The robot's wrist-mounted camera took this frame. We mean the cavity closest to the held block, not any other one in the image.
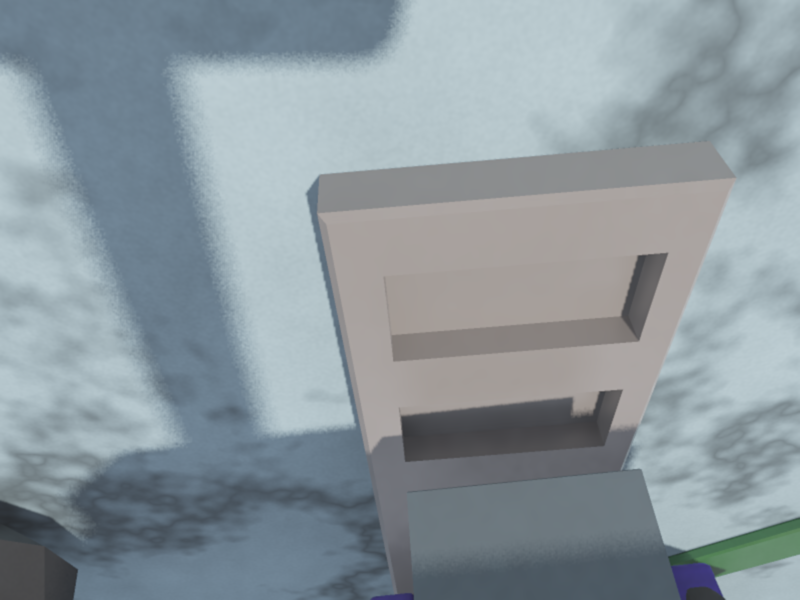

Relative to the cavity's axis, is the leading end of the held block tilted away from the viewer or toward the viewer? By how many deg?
Toward, 8 degrees
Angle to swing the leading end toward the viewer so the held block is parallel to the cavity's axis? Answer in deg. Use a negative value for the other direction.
-8
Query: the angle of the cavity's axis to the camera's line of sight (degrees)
59 degrees
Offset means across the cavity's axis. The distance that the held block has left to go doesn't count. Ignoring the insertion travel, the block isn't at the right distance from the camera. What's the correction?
Bring it closer to the camera.
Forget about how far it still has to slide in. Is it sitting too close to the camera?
No
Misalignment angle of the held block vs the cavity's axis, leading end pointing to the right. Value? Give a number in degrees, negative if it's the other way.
1
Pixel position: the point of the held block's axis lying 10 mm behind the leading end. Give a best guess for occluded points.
(532, 563)
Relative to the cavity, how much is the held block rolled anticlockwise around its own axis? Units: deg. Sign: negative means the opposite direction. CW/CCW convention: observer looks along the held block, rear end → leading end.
3
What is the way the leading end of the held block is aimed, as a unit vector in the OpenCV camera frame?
[-0.06, -0.81, 0.59]
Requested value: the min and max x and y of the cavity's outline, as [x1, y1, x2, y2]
[398, 389, 623, 462]
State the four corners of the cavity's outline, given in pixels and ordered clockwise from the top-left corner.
(398, 407), (623, 389), (604, 446), (404, 462)
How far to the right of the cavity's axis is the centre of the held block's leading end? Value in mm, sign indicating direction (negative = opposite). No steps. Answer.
-0.2
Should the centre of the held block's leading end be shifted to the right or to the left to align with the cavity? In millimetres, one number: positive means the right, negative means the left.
0.2
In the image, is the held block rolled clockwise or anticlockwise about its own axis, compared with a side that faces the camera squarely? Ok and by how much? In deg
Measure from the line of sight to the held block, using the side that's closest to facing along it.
Clockwise, 6 degrees
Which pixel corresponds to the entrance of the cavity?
(507, 427)
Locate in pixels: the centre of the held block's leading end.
(520, 497)
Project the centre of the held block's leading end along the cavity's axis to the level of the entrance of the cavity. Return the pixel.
(507, 431)
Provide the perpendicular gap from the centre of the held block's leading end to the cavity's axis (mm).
1.3 mm
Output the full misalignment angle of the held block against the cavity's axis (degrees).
8 degrees
